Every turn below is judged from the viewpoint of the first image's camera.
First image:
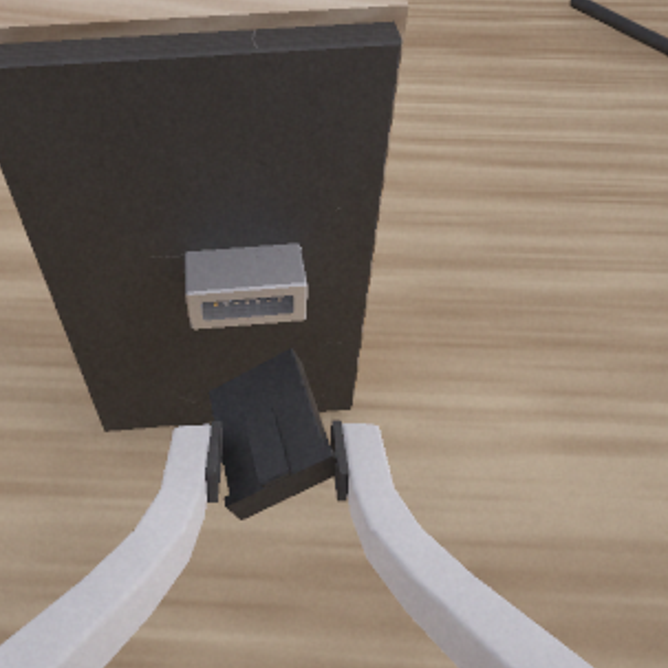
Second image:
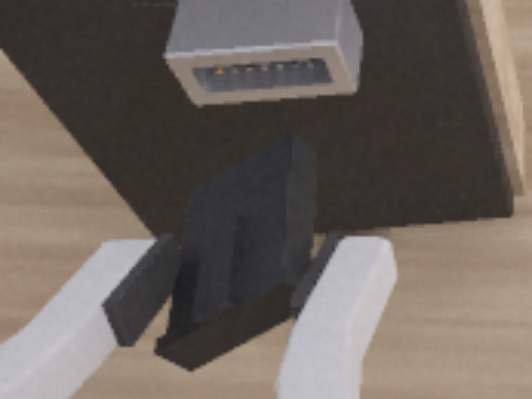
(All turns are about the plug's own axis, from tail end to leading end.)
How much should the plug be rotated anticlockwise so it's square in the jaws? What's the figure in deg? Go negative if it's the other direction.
-27
